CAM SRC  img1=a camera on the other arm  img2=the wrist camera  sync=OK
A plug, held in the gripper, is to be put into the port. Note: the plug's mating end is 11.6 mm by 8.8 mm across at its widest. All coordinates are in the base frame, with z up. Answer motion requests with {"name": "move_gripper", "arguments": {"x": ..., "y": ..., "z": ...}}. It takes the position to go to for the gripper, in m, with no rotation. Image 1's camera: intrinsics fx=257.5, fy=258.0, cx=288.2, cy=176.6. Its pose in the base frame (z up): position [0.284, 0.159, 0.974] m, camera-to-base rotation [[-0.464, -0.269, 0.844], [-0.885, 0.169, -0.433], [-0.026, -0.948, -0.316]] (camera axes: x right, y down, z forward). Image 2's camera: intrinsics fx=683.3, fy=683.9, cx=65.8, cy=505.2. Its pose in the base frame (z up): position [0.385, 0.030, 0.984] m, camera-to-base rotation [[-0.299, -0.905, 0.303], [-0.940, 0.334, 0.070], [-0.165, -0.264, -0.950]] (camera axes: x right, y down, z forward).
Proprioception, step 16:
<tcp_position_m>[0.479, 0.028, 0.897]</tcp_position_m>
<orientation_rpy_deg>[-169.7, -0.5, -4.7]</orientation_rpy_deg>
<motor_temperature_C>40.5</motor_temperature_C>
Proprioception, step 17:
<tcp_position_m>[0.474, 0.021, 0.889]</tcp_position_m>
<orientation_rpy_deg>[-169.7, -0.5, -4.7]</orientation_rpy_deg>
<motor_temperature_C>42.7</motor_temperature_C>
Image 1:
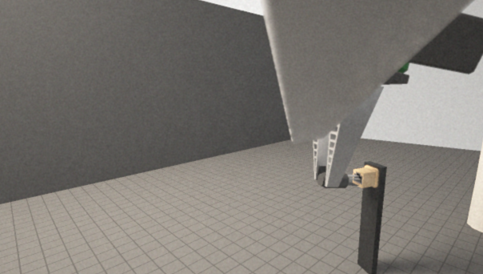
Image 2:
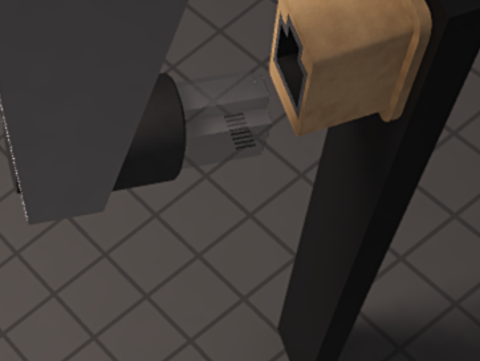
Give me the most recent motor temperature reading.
42.7 C
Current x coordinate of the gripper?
0.474
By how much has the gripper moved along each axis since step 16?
[-0.005, -0.007, -0.008]
